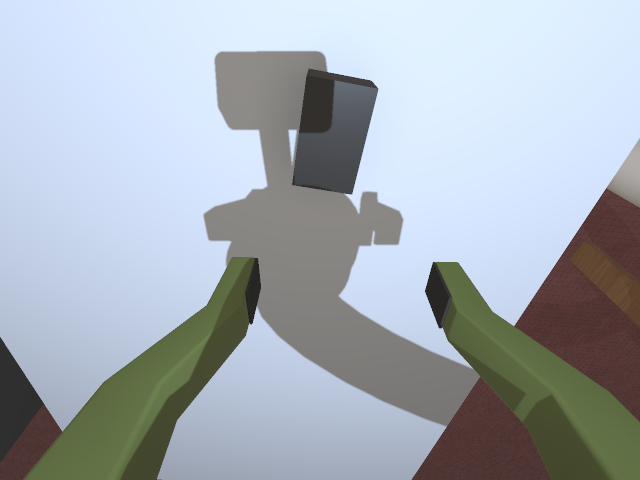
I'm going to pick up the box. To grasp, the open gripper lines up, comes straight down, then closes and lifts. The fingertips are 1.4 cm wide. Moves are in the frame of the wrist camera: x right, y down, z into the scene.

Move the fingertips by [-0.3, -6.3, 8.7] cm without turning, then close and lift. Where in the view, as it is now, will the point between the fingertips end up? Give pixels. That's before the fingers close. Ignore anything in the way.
[328, 161]

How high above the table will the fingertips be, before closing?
3.8 cm

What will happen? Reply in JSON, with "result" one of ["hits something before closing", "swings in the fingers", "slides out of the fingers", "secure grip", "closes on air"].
{"result": "closes on air"}

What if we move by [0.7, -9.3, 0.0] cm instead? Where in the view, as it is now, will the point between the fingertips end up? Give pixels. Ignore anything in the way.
[362, 24]

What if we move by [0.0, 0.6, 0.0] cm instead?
[343, 290]
